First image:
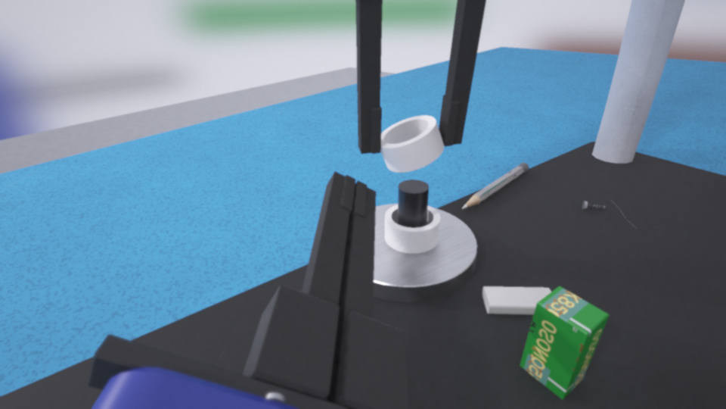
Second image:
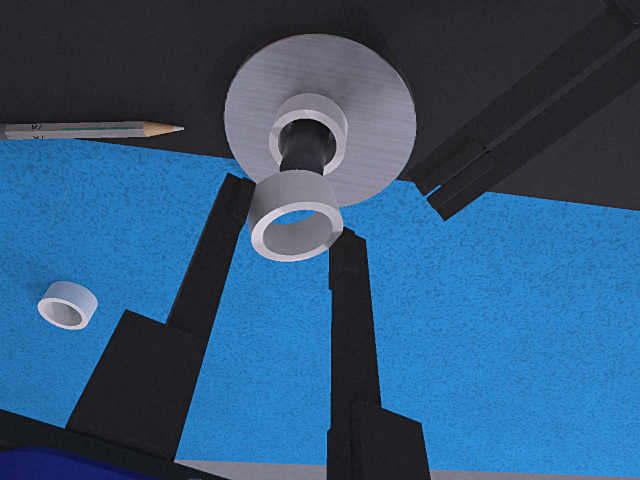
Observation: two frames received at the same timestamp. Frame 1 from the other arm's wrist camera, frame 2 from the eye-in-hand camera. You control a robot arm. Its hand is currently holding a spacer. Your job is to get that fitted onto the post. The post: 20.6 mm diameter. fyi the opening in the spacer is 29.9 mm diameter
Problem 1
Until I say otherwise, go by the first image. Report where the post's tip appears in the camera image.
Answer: (413, 186)
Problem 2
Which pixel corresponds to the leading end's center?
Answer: (414, 155)
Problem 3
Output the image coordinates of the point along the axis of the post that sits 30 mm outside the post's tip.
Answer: (415, 143)
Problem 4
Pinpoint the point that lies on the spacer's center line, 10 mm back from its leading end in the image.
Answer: (409, 142)
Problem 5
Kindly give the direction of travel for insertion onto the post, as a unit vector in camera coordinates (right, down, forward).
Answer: [0.02, 0.87, 0.50]
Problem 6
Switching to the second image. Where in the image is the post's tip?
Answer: (301, 171)
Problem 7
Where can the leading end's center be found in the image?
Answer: (290, 201)
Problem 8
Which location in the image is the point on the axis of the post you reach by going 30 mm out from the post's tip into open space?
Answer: (292, 211)
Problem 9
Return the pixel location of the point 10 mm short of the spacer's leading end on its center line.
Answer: (294, 219)
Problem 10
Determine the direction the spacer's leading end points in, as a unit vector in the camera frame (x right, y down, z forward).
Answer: [-0.22, -0.78, 0.59]
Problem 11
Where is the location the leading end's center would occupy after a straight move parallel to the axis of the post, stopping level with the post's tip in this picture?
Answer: (296, 175)
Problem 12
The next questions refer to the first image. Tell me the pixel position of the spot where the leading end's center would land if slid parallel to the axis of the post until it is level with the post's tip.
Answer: (413, 184)
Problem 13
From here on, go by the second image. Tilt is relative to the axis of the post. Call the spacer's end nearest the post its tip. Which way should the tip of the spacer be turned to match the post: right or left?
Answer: Right
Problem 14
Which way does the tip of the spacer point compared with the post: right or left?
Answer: Left
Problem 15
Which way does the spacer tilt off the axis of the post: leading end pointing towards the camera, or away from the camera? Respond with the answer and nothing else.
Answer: towards
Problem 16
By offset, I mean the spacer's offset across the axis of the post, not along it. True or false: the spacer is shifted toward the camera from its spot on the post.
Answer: False
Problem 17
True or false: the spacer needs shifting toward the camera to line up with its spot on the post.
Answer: True
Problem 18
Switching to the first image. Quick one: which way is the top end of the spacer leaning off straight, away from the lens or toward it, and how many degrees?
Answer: Toward the lens, 6°
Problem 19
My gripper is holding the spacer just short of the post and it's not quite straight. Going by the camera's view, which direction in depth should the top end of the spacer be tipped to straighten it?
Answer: Away from the camera
